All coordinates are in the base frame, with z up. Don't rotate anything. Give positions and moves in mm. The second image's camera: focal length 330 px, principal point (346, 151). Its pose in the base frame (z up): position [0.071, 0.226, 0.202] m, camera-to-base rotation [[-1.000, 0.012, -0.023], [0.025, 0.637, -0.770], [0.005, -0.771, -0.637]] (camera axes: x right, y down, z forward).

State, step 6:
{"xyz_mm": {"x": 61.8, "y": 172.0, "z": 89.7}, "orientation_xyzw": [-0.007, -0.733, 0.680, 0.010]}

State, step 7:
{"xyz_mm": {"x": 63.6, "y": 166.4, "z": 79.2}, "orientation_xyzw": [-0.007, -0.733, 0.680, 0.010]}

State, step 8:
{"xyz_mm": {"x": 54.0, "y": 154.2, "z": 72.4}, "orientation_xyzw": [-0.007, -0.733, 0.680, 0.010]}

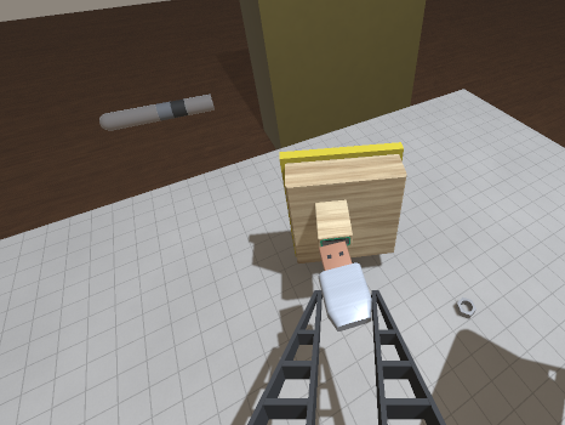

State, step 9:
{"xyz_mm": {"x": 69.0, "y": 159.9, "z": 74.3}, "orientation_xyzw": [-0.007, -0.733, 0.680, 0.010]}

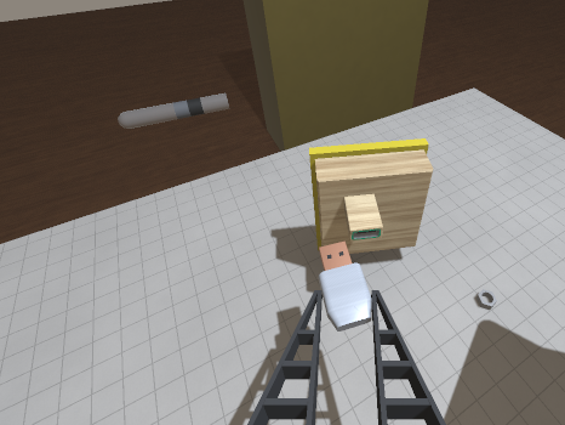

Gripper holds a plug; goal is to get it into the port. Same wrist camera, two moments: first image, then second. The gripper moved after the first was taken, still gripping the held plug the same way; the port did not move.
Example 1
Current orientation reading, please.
[-0.007, -0.733, 0.680, 0.010]
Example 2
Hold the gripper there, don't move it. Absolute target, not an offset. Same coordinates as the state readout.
{"x": 69.0, "y": 159.9, "z": 74.3}
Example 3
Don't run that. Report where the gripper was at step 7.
{"x": 63.6, "y": 166.4, "z": 79.2}
